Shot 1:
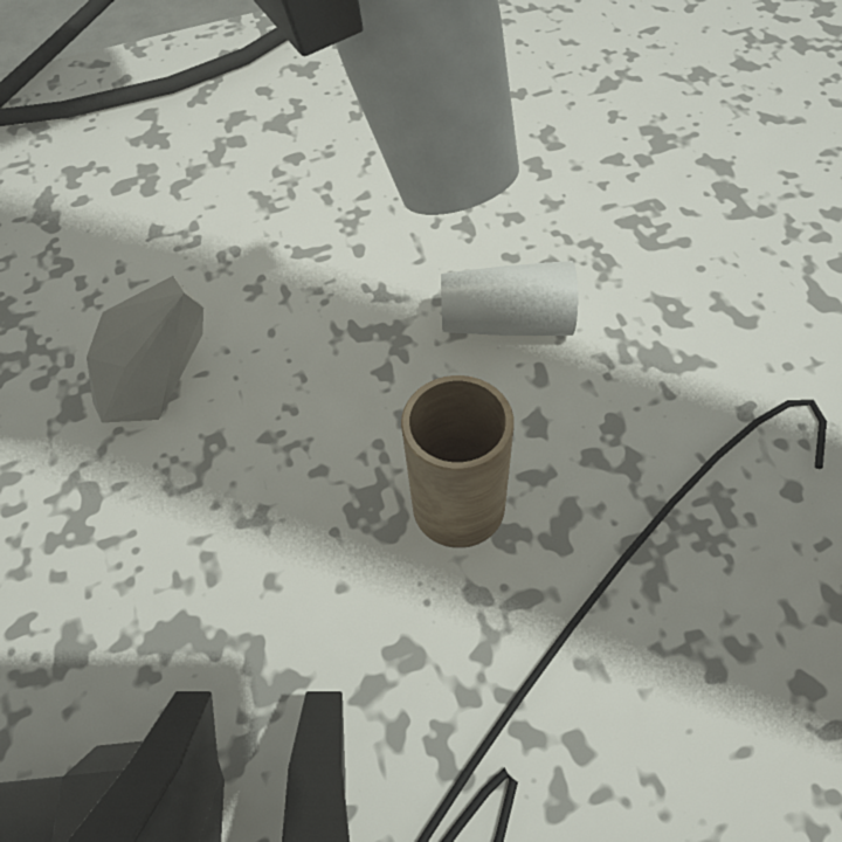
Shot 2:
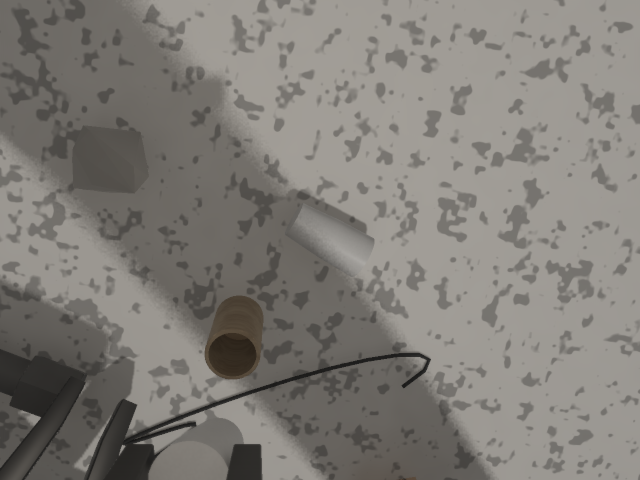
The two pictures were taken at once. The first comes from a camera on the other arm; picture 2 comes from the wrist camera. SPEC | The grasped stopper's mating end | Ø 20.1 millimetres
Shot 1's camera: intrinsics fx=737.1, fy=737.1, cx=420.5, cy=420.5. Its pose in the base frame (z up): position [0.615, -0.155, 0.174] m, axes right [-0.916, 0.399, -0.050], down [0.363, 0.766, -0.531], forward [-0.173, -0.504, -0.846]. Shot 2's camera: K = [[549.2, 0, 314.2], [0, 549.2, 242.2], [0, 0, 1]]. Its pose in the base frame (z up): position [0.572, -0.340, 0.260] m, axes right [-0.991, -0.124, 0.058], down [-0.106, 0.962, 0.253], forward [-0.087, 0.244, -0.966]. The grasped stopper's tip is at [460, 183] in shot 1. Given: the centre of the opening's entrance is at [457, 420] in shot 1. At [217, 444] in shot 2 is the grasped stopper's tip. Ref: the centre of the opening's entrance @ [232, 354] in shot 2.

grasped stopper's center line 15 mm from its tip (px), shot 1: [430, 74]
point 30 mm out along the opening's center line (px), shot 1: [456, 330]
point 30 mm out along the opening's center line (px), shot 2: [225, 390]
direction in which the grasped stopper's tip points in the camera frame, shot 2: [0.02, 0.10, 1.00]
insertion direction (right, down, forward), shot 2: [-0.06, -0.25, 0.97]
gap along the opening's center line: 63 mm
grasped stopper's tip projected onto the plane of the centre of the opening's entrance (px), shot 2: [234, 356]
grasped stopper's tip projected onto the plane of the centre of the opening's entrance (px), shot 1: [461, 420]
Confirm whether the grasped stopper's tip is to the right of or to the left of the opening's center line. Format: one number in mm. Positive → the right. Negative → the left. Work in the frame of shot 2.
1
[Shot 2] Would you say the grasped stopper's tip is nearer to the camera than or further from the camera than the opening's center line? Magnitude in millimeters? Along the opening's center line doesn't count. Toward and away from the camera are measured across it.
0 mm
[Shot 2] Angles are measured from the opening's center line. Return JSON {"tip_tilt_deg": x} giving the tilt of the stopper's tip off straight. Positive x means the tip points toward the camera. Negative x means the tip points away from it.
{"tip_tilt_deg": -19}
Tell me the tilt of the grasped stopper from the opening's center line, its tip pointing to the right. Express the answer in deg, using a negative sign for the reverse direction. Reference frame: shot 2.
8
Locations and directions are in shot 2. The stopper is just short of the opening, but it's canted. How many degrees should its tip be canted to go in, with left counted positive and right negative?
+8°
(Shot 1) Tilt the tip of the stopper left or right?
Left
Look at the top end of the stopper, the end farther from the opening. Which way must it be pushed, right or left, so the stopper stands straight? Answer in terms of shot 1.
Right
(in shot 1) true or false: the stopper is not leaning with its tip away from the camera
true
